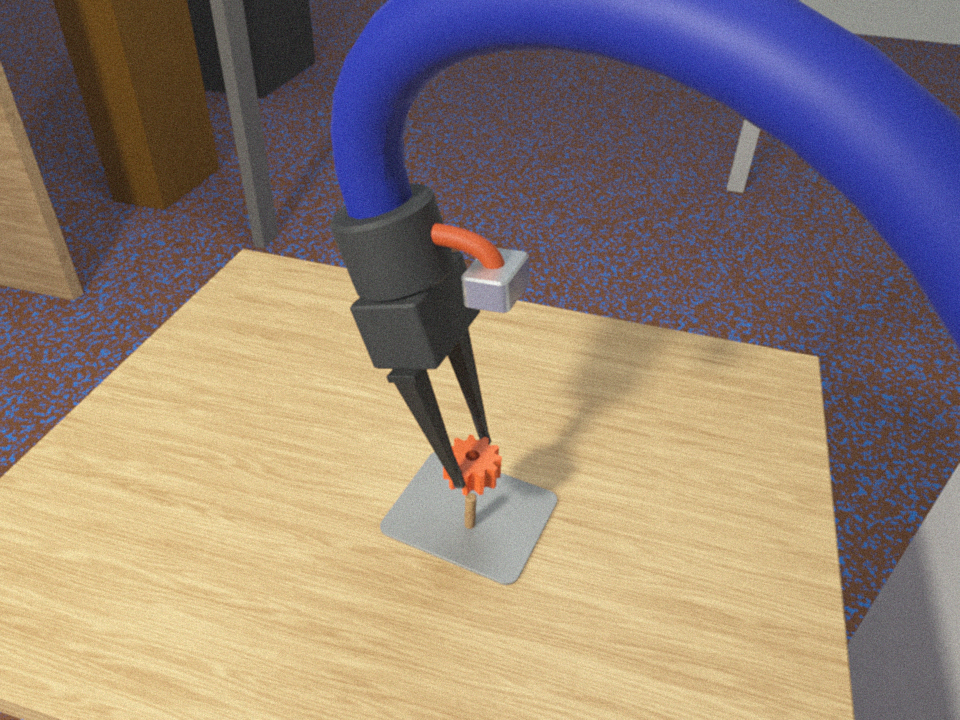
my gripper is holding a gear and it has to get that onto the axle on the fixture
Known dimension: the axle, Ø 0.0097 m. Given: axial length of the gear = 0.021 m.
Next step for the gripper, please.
It's lined up and straight, so push it straight on.
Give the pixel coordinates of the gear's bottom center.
(471, 473)
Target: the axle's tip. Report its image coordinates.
(470, 496)
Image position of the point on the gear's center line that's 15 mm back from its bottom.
(472, 461)
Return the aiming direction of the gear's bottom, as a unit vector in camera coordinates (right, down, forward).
[-0.03, 0.78, 0.63]
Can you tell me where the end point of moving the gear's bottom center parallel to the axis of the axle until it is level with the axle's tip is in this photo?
(470, 496)
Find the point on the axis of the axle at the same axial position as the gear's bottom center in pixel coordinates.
(471, 473)
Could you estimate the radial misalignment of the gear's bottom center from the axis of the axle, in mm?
0.2 mm
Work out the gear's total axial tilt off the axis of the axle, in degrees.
0°
